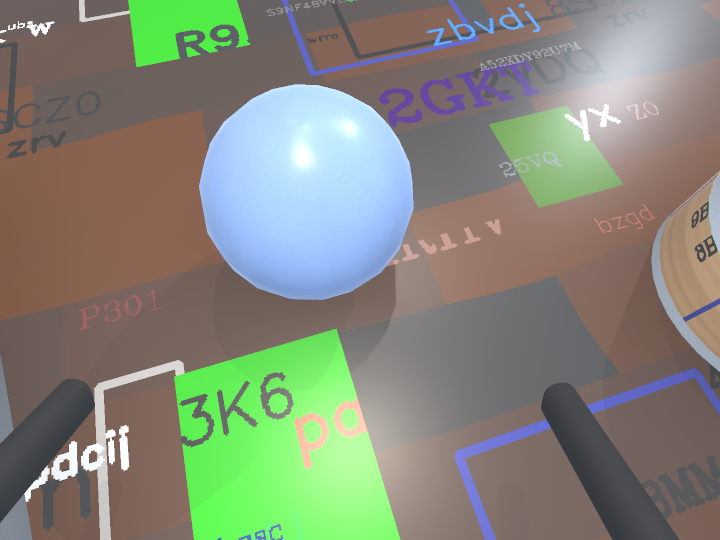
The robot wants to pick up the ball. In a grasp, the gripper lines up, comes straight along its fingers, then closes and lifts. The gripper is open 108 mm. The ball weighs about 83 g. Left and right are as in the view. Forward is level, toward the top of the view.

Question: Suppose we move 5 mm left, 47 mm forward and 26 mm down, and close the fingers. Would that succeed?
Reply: No.

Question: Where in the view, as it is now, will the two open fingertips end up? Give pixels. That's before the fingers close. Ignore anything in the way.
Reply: (160, 268) and (473, 271)

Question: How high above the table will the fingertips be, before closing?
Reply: 9 mm
